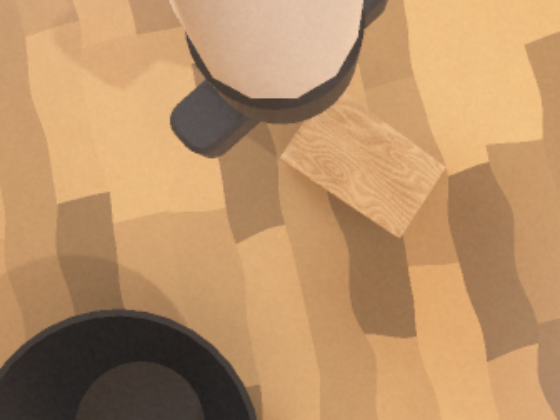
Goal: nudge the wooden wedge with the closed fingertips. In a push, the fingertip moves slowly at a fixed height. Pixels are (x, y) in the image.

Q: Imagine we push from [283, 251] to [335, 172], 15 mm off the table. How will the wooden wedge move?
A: It slides along with almost no turn.
